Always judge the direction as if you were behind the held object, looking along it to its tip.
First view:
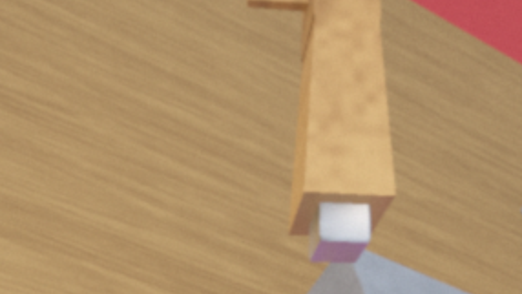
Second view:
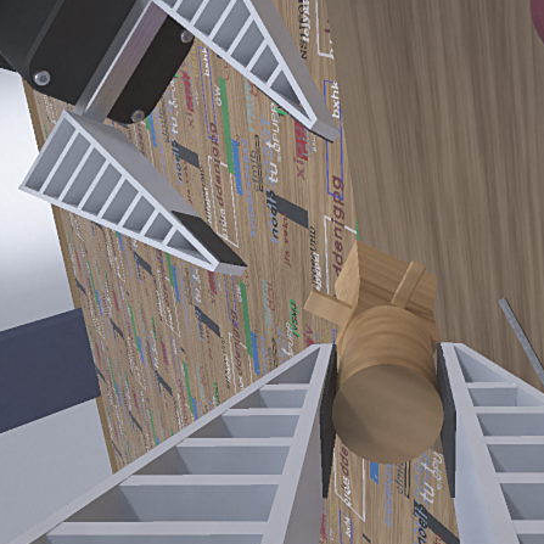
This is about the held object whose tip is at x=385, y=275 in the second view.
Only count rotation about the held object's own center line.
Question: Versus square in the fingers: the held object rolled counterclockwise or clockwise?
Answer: clockwise
